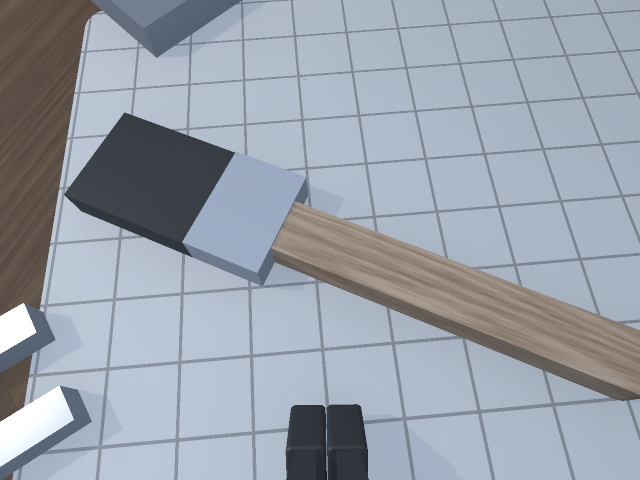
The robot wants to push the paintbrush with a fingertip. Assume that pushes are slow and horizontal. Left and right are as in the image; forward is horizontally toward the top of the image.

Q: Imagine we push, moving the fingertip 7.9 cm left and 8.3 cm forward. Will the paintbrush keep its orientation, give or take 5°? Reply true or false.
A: false

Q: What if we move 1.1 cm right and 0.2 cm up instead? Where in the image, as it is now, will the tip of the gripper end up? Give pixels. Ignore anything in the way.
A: (367, 425)
